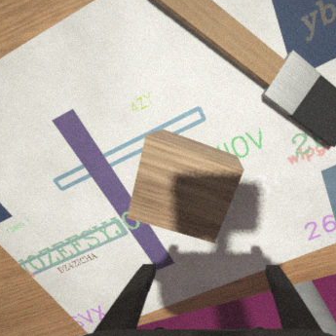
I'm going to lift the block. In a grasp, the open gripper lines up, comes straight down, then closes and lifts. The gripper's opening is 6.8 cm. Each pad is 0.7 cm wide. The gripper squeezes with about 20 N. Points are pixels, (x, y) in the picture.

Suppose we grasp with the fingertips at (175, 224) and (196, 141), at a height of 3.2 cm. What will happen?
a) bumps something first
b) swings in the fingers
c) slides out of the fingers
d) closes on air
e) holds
e
